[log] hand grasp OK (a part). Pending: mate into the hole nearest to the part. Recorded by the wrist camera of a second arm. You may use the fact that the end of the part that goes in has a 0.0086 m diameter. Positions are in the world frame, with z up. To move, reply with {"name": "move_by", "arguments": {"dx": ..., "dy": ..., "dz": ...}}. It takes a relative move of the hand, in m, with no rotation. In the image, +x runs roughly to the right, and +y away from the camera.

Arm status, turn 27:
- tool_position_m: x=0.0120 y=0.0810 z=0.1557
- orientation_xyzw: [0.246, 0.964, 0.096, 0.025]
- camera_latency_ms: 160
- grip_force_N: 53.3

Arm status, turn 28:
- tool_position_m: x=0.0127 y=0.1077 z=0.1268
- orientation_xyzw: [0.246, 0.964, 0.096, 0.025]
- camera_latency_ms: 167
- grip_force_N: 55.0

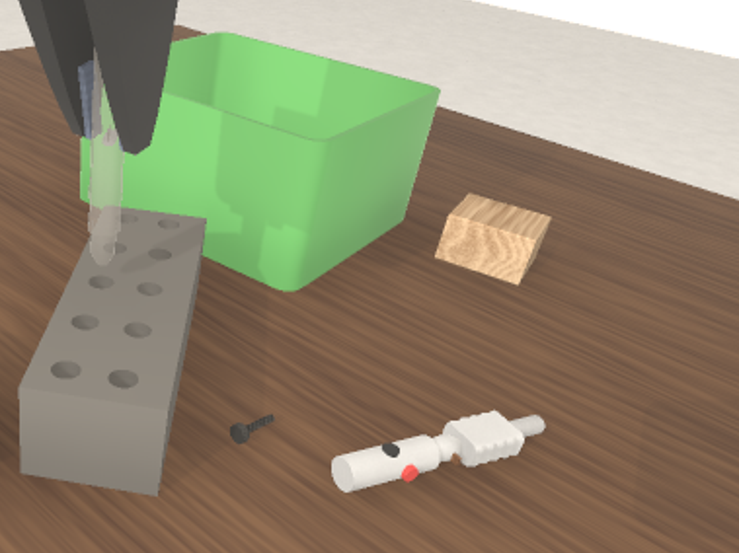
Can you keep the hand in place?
{"name": "move_by", "arguments": {"dx": 0.0000, "dy": 0.0000, "dz": 0.0000}}
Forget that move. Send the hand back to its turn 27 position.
{"name": "move_by", "arguments": {"dx": -0.0007, "dy": -0.0267, "dz": 0.0289}}
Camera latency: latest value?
167 ms
